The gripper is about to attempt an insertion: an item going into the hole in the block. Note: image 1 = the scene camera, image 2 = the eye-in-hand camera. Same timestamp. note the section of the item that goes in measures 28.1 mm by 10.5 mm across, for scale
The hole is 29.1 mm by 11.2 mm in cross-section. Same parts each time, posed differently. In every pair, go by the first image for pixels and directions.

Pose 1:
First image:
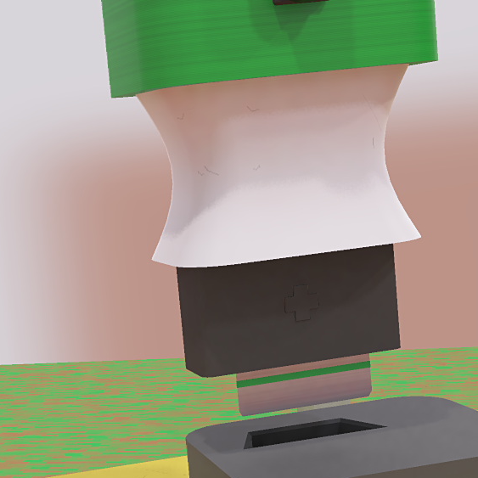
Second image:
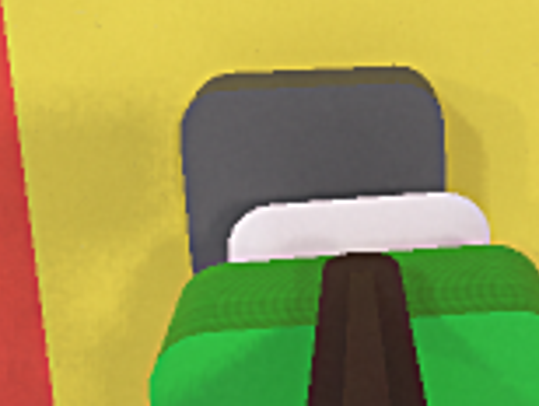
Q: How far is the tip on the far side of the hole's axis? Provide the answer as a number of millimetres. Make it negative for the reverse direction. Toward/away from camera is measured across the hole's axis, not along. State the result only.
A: -7.1
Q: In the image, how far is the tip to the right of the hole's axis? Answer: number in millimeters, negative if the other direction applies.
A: -1.3

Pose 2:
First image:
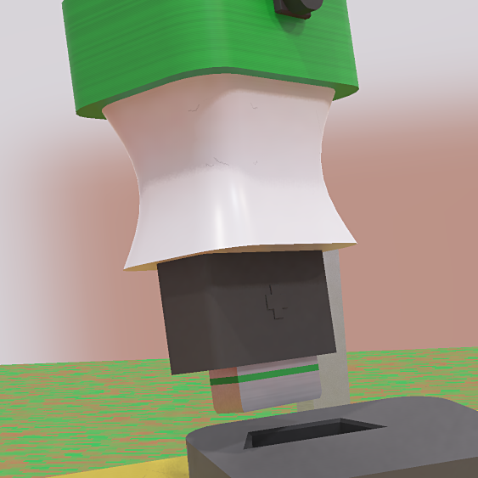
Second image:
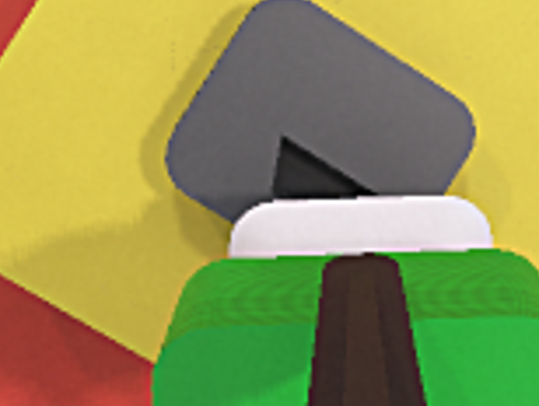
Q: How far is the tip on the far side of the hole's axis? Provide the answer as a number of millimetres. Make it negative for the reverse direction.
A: -2.8
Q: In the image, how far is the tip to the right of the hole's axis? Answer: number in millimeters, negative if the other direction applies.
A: -8.1
